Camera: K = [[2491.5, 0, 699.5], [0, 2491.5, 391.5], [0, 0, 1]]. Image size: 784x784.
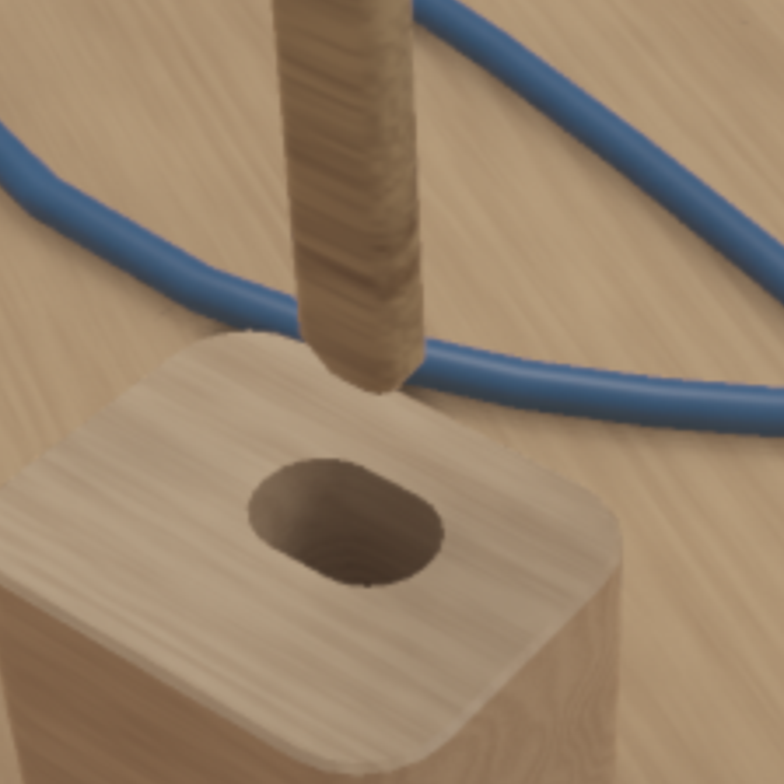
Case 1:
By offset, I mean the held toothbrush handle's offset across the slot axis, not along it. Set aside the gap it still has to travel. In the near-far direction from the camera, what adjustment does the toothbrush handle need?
Move it nearer the camera.

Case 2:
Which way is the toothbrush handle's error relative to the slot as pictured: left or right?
Right

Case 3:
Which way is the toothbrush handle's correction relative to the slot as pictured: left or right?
Left
